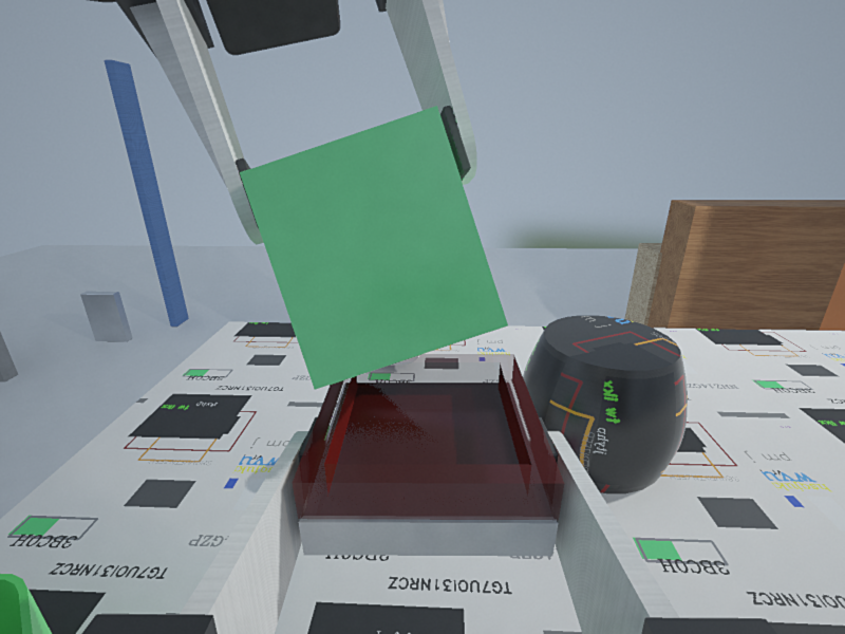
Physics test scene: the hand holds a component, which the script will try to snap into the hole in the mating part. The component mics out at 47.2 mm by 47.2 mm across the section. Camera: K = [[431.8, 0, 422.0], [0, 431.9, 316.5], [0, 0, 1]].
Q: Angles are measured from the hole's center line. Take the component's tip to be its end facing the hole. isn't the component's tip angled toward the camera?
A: yes
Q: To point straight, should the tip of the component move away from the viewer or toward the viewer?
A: away
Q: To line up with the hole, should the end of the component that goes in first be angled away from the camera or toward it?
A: away
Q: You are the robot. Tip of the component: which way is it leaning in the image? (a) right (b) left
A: a
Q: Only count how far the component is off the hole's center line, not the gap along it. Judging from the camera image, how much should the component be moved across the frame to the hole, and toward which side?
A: 4 mm toward the right
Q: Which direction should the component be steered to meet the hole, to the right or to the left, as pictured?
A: It should be steered to the right.
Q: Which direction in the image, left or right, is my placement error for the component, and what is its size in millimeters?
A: Left, 4 mm
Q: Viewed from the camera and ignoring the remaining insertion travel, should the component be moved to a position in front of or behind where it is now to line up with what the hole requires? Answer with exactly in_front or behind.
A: in_front
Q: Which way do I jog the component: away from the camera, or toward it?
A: toward
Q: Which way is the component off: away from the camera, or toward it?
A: away
